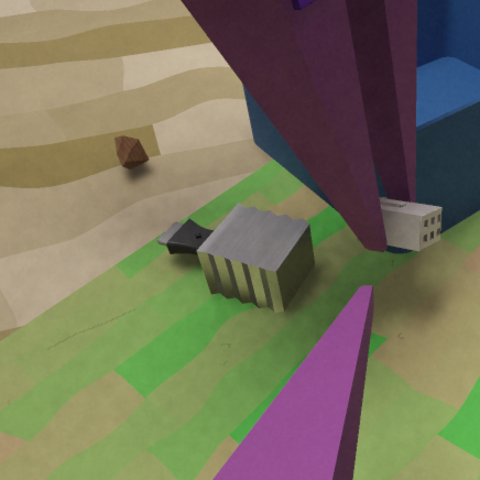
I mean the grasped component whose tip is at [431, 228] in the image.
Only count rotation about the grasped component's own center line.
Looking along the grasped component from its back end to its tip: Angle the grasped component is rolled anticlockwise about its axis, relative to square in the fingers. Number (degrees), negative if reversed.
+24
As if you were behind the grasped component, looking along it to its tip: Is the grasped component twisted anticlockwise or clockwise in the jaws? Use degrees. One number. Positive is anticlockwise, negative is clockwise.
+24
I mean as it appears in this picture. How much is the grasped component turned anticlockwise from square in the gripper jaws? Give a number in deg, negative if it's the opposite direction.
-24
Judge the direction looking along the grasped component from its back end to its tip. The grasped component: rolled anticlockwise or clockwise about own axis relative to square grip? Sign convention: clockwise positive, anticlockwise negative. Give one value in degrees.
-24
